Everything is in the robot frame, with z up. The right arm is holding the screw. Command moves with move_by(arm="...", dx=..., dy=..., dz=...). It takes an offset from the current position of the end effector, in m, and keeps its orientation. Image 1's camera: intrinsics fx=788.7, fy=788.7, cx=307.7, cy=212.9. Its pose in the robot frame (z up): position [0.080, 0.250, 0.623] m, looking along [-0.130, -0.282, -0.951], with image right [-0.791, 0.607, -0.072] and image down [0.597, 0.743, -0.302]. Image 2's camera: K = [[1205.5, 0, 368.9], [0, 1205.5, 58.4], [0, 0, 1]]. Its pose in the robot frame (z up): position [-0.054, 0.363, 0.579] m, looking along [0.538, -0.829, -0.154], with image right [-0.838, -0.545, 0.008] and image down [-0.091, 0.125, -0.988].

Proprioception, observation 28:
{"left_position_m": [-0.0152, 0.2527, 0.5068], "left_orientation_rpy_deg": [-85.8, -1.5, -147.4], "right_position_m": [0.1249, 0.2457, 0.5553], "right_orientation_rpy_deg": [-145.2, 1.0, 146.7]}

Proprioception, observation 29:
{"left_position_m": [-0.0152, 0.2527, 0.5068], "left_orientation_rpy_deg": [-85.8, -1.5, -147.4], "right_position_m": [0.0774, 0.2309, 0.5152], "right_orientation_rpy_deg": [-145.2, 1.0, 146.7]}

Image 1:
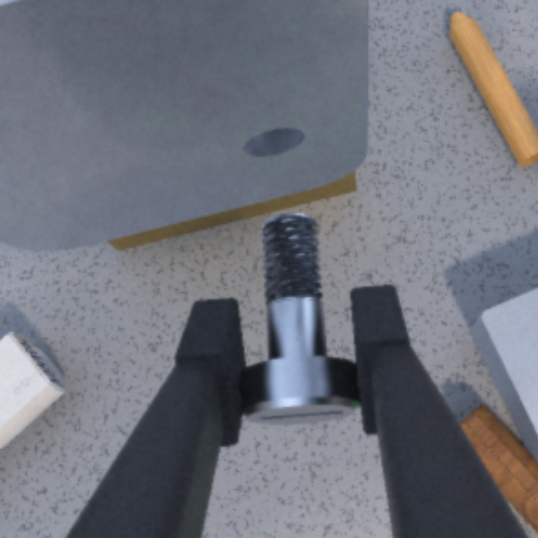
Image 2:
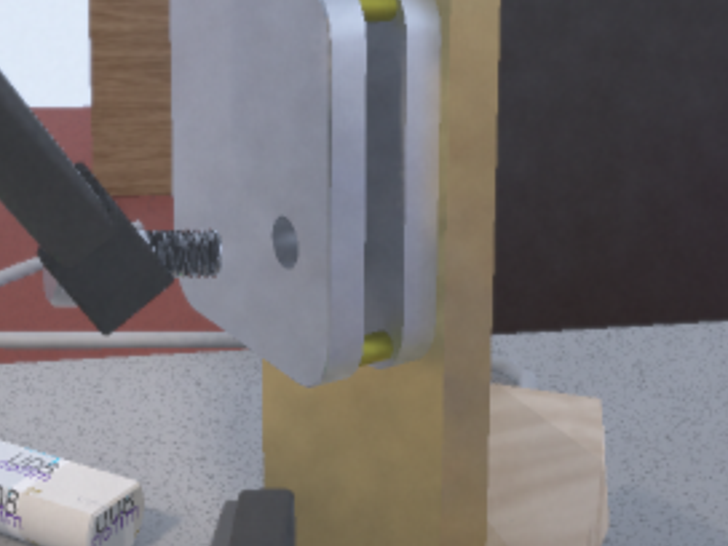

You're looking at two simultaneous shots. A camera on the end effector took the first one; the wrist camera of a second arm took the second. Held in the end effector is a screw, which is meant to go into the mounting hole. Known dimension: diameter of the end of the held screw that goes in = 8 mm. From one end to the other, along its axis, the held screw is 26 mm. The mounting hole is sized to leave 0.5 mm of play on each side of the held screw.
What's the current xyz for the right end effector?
[0.0774, 0.2309, 0.5152]

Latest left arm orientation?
[-85.8, -1.5, -147.4]
